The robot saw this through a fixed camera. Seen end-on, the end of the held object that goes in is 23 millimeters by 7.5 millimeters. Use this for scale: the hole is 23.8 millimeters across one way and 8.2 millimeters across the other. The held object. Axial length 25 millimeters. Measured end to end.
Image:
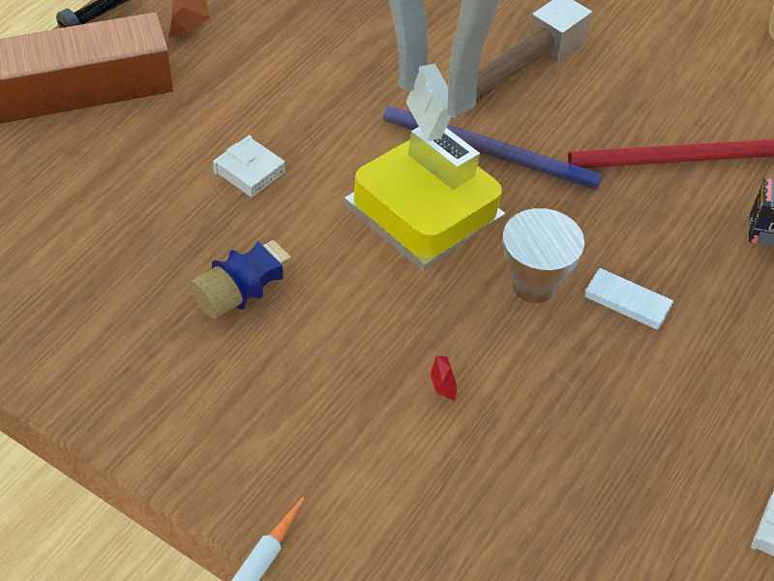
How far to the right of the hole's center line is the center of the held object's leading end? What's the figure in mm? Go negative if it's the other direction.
-11.7

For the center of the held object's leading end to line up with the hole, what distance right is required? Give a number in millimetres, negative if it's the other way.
11.7

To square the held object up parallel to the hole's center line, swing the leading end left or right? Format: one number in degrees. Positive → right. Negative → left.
10.6

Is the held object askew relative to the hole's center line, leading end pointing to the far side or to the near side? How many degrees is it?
far side, 9.9 deg

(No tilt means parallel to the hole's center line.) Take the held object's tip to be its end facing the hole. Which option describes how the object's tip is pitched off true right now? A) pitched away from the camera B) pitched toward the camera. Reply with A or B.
A

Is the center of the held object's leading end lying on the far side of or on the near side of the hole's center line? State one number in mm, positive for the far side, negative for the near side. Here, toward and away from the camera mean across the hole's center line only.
3.7

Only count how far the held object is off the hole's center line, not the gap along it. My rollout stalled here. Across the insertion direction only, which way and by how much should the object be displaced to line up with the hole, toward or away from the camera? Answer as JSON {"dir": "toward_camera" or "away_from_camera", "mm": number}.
{"dir": "toward_camera", "mm": 3.7}

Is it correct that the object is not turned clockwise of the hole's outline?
No

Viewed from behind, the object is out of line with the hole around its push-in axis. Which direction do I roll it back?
Counterclockwise

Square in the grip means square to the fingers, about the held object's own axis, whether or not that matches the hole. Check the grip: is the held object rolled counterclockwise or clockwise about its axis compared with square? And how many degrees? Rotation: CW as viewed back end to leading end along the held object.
clockwise, 16.4 deg
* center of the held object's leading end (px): x=423, y=120
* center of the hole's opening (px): x=445, y=142
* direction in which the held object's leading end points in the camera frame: [-0.25, 0.49, 0.84]
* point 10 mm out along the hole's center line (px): x=448, y=125
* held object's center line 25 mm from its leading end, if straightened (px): x=429, y=77
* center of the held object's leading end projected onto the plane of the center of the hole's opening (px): x=421, y=132
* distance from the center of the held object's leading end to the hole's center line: 12.2 mm
